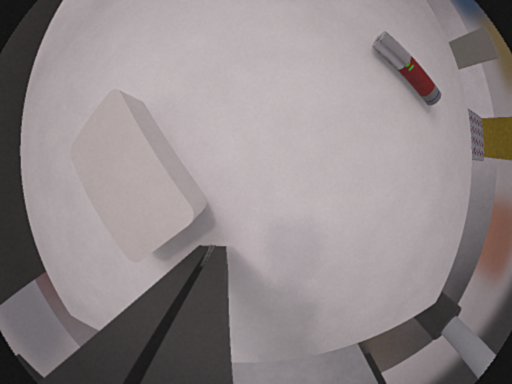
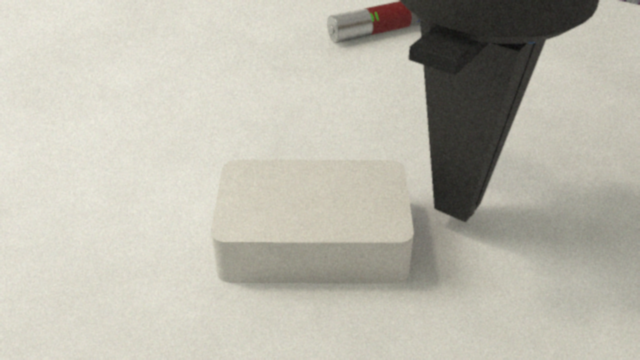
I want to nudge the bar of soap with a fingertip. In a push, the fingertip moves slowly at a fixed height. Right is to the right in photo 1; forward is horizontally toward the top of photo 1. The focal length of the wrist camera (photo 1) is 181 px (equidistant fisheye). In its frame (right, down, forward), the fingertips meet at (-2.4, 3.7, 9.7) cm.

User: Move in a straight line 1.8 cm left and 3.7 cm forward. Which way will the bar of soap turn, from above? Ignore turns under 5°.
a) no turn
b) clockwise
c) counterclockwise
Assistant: c

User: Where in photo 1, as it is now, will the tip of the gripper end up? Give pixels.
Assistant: (177, 193)

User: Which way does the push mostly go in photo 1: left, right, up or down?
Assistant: up
